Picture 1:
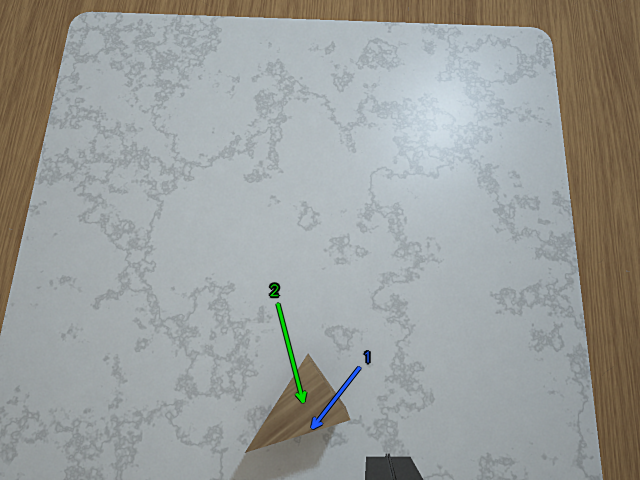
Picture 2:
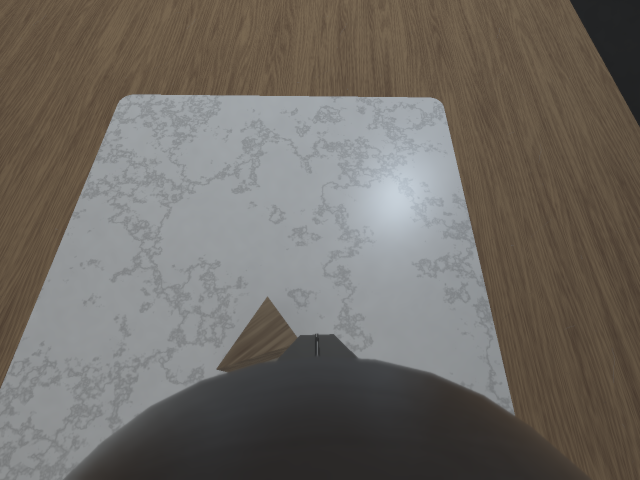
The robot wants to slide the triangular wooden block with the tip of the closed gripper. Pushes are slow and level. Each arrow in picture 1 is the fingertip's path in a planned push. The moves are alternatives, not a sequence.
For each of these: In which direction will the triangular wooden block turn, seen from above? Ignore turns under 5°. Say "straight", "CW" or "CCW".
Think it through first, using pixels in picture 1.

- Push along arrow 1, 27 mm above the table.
Center of mass: [302, 402]
Path: [359, 368] to [312, 427]
Looking along the push, its line passes 12 mm left of the center of mass.
Pushing on the left turns it clockwise.
Answer: CW

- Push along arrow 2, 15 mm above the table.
Center of mass: [302, 402]
Path: [278, 304] to [302, 401]
The line of the push goes through the center of mass.
The fingertip meets that side 41° from head-on, so it slides along it, and the force ends up left of the center of mass.
That turns it clockwise.
Answer: CW
